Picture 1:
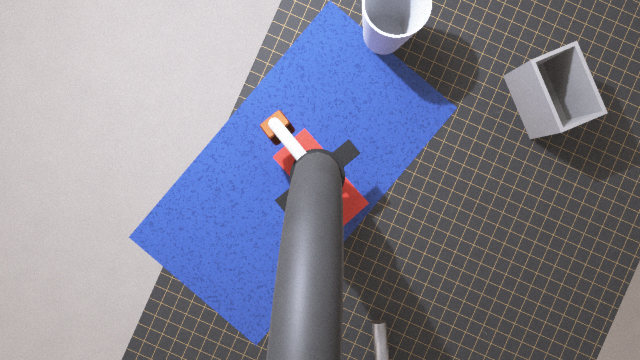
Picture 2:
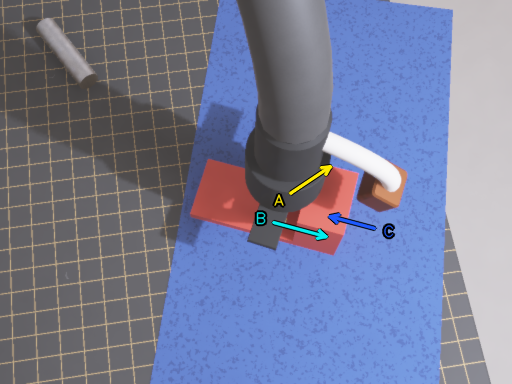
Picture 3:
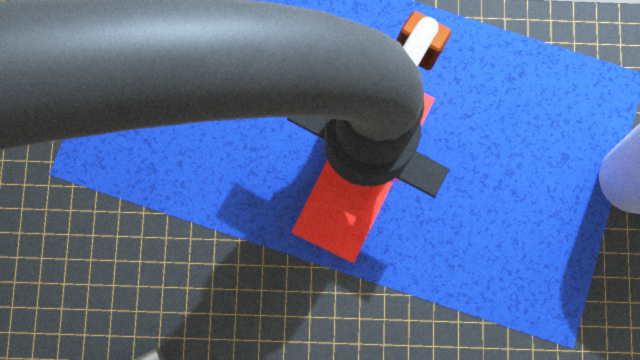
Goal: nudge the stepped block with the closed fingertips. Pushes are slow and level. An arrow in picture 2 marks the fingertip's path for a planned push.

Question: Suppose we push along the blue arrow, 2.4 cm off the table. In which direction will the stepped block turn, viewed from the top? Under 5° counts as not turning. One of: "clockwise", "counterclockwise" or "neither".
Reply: neither

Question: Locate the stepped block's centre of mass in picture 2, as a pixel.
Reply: [303, 207]
